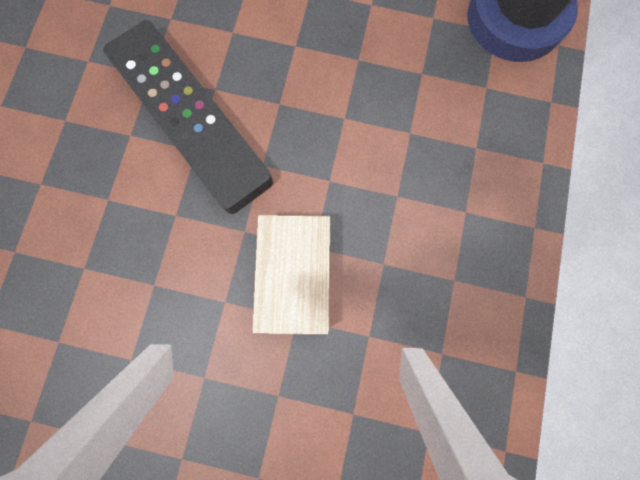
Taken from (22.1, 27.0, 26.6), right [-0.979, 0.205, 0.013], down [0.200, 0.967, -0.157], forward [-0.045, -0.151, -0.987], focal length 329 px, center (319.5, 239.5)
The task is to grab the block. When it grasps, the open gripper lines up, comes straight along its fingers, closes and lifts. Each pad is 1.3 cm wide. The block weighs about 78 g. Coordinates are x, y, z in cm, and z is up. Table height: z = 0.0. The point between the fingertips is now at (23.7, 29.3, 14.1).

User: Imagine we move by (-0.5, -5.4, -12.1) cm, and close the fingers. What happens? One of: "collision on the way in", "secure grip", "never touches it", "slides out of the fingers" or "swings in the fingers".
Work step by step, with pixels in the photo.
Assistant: Open fingertips: (237, 253) and (348, 255)
Their height above the table: 2.1 cm
Way in: clear.
The fingers overlap it by 1.2 cm from their tips.
Width at the pads: 5.1 cm
Once gripped, the pads press on it head-on.
Weight: about 78 g
Center of mass: (293, 274)
The pads can hold that.
Answer: secure grip

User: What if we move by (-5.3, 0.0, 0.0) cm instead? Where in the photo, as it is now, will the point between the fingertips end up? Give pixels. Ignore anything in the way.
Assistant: (427, 332)

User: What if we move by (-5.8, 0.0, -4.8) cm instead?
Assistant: (404, 319)

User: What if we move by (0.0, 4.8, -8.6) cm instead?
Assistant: (314, 415)

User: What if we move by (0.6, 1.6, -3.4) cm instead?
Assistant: (286, 385)

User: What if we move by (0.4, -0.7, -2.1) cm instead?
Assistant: (279, 338)

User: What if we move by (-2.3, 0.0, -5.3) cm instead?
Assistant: (339, 332)

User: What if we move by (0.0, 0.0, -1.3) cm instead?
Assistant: (289, 356)

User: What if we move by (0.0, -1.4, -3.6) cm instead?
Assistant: (287, 316)
